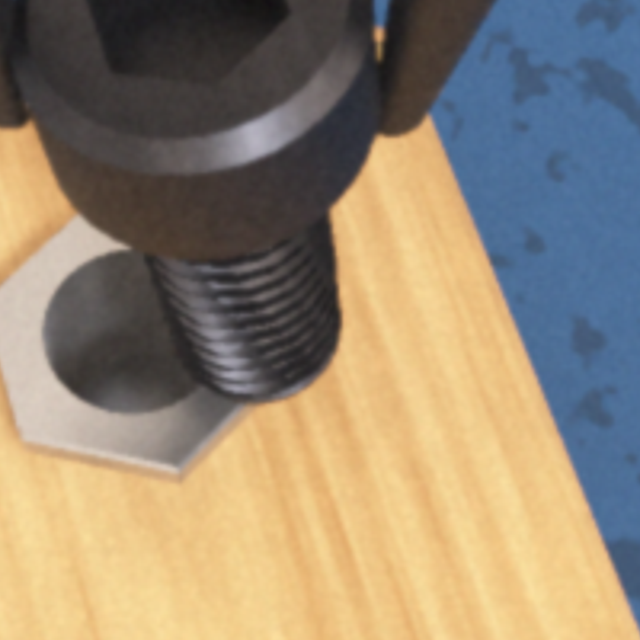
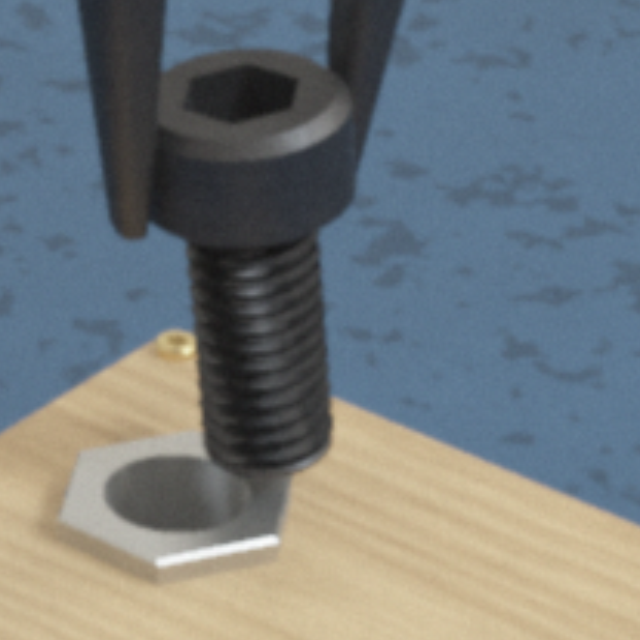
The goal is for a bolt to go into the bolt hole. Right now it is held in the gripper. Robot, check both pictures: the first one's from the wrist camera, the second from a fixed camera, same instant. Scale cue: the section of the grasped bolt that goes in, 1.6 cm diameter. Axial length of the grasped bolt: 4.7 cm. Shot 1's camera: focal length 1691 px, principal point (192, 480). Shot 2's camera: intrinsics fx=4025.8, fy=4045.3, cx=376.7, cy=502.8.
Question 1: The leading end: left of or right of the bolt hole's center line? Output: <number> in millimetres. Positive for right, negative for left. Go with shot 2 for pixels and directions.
+10.7
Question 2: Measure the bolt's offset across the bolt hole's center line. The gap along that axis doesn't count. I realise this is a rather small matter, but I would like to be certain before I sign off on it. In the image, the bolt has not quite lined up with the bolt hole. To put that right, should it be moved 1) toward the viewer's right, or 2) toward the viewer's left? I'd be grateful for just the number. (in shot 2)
2
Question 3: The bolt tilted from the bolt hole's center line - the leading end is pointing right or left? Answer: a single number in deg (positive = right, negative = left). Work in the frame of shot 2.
+5.9
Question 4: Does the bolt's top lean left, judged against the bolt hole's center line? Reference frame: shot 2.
Yes
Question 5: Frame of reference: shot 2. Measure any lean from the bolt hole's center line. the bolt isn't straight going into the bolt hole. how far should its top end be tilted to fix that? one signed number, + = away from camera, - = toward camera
+1.9°
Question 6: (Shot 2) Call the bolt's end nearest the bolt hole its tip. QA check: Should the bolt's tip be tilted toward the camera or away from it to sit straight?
The tip should be tilted 1.9° toward the camera.
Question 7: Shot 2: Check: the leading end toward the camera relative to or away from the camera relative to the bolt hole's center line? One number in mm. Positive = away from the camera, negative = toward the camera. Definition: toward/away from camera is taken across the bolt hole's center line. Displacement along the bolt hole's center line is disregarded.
+5.3
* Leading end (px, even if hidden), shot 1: (258, 330)
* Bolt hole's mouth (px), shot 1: (133, 329)
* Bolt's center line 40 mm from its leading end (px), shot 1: (200, 66)
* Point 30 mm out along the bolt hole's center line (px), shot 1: (107, 162)
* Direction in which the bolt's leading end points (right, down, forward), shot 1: [0.14, 0.38, 0.91]
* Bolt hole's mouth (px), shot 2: (176, 493)
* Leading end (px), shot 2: (268, 444)
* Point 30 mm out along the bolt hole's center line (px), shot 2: (182, 270)
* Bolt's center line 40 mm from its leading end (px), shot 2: (245, 149)
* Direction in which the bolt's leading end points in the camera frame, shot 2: [0.05, 0.82, 0.56]
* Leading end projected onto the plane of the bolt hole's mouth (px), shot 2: (267, 472)
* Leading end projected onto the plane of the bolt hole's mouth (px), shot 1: (258, 349)
